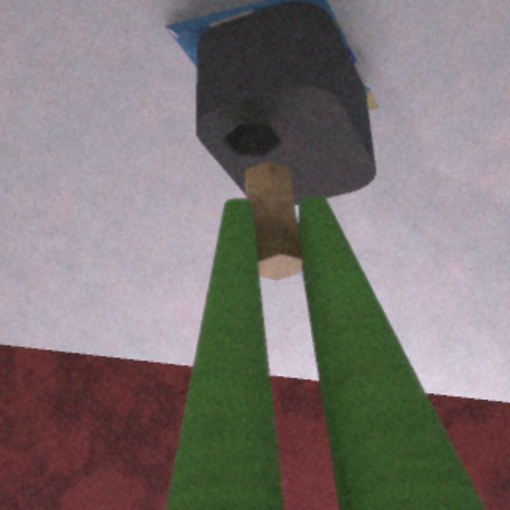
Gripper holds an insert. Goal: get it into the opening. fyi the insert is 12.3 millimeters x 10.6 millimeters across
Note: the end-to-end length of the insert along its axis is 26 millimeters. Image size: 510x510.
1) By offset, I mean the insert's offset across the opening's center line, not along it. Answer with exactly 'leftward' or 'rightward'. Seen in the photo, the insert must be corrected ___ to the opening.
leftward
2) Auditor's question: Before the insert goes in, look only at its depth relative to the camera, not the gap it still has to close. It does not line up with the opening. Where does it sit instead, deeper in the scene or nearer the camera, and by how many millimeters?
Deeper in the scene, 1.6 mm
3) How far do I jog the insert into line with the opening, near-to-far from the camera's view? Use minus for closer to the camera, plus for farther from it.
-1.6 mm
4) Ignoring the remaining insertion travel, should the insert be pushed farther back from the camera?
No.
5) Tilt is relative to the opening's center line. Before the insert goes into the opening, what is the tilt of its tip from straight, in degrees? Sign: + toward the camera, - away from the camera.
-2.8°
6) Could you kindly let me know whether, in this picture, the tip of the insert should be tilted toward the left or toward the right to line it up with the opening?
The tip should be tilted toward the right.
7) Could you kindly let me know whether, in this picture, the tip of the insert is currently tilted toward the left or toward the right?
The tip is tilted toward the left.
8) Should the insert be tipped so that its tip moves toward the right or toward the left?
Its tip should move toward the right.
